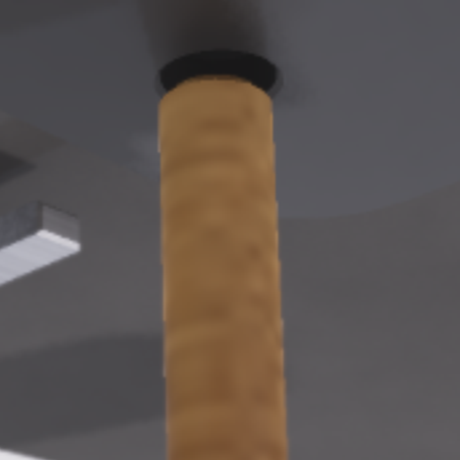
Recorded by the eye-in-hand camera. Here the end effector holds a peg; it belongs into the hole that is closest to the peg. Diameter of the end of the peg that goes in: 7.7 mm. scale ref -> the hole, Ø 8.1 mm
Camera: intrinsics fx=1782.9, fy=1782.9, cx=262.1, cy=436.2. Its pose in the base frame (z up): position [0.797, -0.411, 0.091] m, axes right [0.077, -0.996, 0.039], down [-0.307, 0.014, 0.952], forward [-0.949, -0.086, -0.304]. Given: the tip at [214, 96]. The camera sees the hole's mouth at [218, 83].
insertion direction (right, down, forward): [-0.04, -0.95, 0.30]
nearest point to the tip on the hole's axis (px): [219, 101]
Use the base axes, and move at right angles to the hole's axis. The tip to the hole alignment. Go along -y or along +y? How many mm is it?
0 mm
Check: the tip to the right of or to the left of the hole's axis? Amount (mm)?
0 mm
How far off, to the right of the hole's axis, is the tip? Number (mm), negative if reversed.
0
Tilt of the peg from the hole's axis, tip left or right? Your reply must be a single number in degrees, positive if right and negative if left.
0
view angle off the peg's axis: 61 degrees
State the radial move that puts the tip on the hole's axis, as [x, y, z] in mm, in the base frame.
[-0.7, -0.4, 0.0]
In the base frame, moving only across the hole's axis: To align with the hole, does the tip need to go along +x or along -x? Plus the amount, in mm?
1 mm -x
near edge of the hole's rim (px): [217, 53]
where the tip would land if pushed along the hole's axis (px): [214, 77]
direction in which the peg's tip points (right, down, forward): [-0.04, -0.95, 0.30]
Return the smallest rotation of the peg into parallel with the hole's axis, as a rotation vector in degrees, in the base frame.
[0, 0, 0]
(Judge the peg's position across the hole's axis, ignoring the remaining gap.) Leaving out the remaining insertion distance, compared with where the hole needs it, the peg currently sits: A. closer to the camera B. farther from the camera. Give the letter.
A
